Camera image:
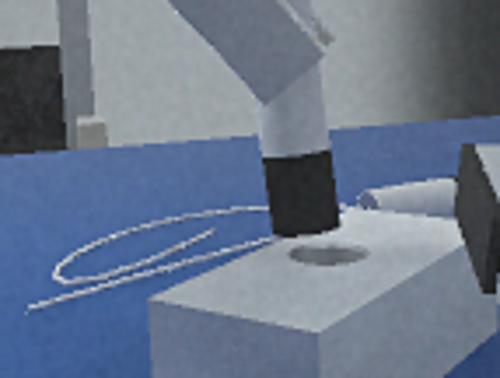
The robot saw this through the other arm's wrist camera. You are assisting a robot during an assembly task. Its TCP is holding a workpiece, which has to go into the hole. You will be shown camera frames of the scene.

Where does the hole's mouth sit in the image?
(328, 253)
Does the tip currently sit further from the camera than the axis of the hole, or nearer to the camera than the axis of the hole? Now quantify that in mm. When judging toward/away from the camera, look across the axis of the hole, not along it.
Can't tell exactly from this view: probably between 1.0 mm nearer and 15.0 mm further. A closer look or another angle would help.
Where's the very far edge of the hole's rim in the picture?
(327, 243)
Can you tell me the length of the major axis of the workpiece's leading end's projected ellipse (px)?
68
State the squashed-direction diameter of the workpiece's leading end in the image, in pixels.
12
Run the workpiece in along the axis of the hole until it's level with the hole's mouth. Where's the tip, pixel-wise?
(307, 253)
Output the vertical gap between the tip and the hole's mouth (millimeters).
7.1
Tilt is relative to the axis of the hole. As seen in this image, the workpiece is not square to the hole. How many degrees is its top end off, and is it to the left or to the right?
5 degrees, to the left
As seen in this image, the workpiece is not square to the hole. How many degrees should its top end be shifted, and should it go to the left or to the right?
5 degrees, to the right
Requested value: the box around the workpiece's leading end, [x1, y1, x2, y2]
[272, 223, 340, 238]
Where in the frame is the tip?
(306, 230)
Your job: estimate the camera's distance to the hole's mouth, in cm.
30.6 cm
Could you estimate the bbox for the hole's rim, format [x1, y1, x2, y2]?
[292, 243, 365, 264]
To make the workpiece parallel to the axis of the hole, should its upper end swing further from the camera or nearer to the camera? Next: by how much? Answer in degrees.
5 degrees nearer
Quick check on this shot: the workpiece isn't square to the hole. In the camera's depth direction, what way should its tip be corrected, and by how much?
Away from the camera, 5°
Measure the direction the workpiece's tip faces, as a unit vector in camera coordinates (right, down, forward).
[0.13, 0.99, 0.03]
